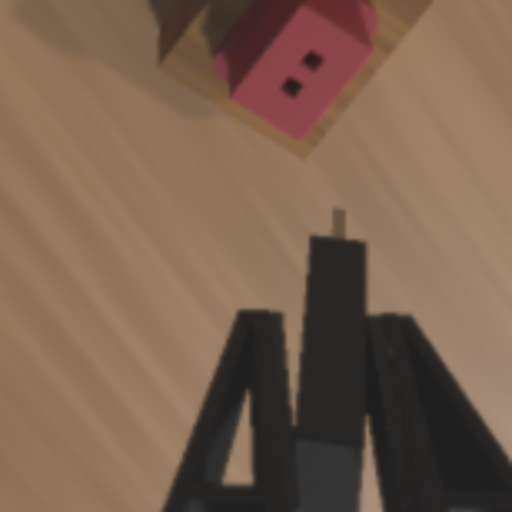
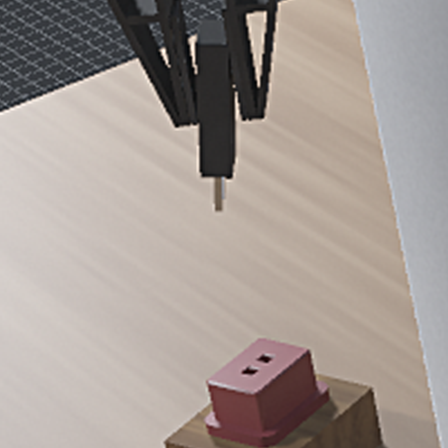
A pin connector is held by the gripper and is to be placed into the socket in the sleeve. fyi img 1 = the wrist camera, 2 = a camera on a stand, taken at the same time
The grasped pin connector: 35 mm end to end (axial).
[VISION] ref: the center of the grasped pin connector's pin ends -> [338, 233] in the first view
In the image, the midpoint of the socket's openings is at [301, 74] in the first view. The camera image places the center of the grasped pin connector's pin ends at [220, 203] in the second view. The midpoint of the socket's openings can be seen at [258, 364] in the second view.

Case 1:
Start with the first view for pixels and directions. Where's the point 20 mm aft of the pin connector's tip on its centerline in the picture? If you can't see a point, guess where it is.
[331, 363]

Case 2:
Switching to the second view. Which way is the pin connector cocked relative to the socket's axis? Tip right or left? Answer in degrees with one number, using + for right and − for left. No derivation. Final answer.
-8.8

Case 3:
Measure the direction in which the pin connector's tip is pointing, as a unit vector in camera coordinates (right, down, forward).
[-0.05, 0.80, 0.60]

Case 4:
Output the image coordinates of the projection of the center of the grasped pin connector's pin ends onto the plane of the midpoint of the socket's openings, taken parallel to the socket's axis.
[254, 364]

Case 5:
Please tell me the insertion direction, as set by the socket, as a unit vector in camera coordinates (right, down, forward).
[0.10, 0.78, 0.61]

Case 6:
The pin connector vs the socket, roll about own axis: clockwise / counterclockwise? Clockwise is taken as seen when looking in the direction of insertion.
Counterclockwise

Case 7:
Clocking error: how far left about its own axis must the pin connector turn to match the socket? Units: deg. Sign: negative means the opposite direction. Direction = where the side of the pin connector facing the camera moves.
33.3

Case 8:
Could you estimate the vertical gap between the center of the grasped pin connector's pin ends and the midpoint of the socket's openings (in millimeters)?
36 mm

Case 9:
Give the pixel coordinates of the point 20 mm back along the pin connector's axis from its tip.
[216, 107]

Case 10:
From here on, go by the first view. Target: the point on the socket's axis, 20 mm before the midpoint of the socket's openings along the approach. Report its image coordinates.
[316, 153]

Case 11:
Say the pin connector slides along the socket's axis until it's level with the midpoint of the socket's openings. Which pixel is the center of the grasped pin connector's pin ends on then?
[307, 74]

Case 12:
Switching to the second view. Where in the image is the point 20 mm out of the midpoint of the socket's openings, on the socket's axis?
[239, 276]
